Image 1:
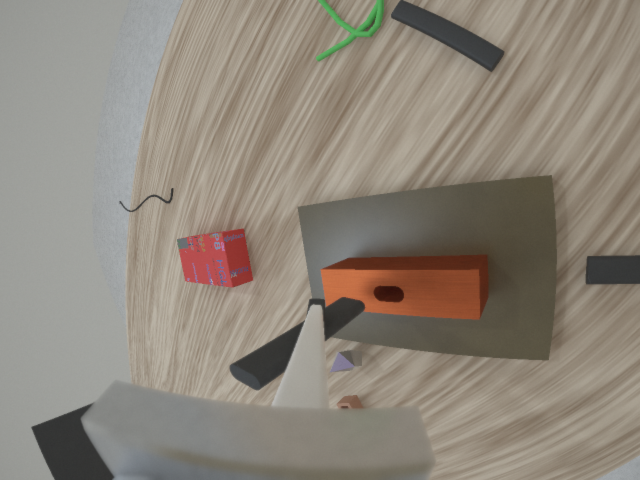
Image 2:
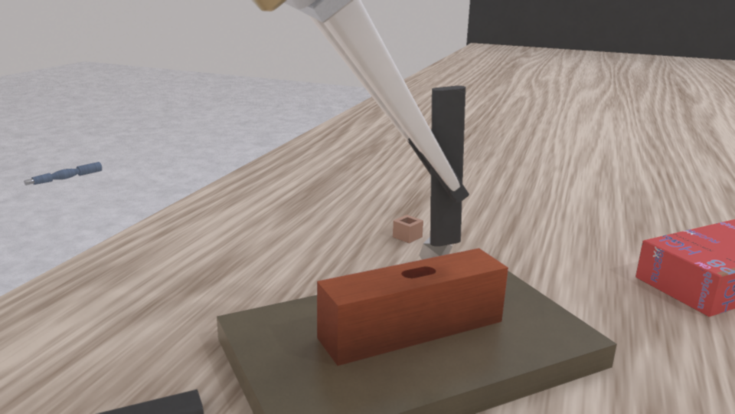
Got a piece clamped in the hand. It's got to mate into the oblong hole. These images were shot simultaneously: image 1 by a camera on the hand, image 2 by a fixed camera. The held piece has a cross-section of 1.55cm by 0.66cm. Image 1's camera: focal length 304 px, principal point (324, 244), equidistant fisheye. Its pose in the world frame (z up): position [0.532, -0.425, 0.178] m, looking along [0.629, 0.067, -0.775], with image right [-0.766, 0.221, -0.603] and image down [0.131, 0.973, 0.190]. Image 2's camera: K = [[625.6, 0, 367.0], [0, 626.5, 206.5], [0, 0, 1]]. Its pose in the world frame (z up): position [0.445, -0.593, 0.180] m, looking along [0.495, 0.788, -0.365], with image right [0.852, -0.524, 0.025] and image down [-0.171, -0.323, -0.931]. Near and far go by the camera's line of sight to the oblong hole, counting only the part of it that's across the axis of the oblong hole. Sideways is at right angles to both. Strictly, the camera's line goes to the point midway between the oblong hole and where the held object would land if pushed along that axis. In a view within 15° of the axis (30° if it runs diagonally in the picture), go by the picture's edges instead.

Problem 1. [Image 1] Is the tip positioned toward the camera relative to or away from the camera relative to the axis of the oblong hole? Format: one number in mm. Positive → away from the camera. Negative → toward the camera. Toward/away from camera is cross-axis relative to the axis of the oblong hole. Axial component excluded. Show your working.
Image 1: tip at (351, 304), oblong hole at (388, 294)
Image 2: tip at (445, 242), oblong hole at (418, 272)
Let g be the gap along the axis, d the offset away from image 1's camera, and s the offset downward in image 1
s ≈ -6.4 mm
In image 1 it looks 18.3 mm out along the axis: 0.54 g + 0.84 d + 0.03 s = 18.3
In image 2 it looks 15.3 mm out along the axis: 0.89 g + 0.41 d + 0.19 s = 15.3
Solving: g = 12.0 mm, d = 14.3 mm
So: 14.3
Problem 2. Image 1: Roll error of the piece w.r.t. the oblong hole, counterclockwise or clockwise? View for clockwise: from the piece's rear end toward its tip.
clockwise
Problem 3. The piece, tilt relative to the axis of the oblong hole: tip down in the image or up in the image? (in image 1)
up
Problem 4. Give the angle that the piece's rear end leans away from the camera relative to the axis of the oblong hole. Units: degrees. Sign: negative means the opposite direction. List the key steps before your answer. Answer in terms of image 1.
If it were straight, the piece would be seen about 39° from end-on
It's seen about 37° from end-on
Its rear end leans 39 - 37 = 2° toward the camera, so its tip points away from the camera
So: -2
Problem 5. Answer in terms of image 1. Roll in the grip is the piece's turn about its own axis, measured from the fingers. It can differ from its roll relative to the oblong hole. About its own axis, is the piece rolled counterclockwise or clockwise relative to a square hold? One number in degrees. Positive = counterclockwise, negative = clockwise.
2
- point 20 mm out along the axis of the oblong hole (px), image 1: (369, 307)
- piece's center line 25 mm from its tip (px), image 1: (324, 323)
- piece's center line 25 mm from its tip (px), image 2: (446, 193)
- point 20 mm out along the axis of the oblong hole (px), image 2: (421, 233)
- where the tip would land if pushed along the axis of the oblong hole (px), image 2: (443, 264)
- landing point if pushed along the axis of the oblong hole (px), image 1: (363, 296)
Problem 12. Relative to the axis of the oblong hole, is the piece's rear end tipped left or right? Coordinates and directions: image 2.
left
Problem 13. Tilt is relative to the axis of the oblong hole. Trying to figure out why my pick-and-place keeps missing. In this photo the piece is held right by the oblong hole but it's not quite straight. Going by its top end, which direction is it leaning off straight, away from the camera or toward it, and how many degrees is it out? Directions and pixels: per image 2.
Toward the camera, 2°
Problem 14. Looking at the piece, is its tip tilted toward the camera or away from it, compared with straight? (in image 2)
away
